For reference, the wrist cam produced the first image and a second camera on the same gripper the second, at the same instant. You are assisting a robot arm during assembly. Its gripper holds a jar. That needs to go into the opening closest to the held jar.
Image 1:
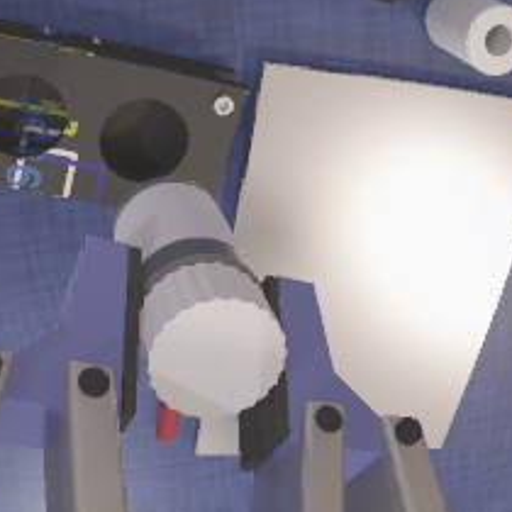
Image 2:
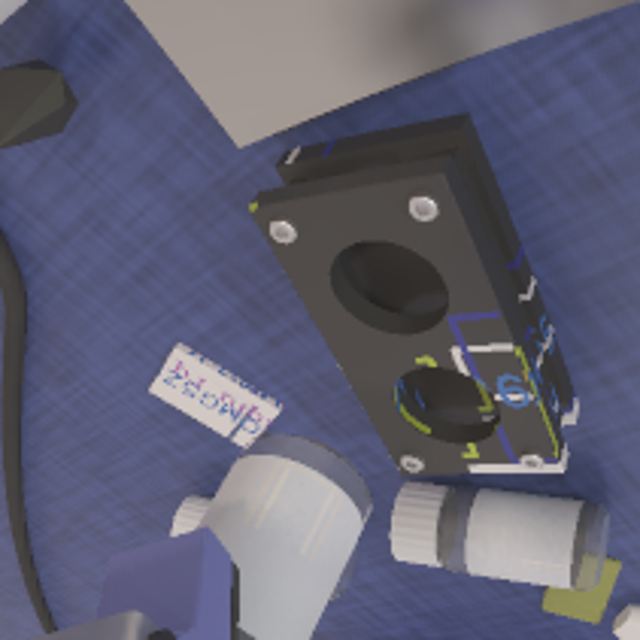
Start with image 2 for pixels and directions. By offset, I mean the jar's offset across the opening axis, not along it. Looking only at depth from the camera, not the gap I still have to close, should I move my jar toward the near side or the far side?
Toward the far side.
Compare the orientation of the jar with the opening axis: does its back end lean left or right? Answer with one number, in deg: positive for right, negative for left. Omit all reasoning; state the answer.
-4
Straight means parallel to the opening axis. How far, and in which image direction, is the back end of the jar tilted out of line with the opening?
4° to the left
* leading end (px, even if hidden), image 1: (165, 223)
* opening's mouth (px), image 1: (144, 141)
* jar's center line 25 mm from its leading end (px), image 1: (185, 276)
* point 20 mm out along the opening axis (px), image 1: (151, 170)
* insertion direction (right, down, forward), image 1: [-0.15, -0.52, 0.84]
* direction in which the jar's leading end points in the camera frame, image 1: [-0.18, -0.46, 0.87]
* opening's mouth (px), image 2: (388, 289)
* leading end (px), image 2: (311, 472)
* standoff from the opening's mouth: 4.5 cm
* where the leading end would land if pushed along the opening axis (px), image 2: (393, 285)
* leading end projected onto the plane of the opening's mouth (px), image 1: (145, 146)
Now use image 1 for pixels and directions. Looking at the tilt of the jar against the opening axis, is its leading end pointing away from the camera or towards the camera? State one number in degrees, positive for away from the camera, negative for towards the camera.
3
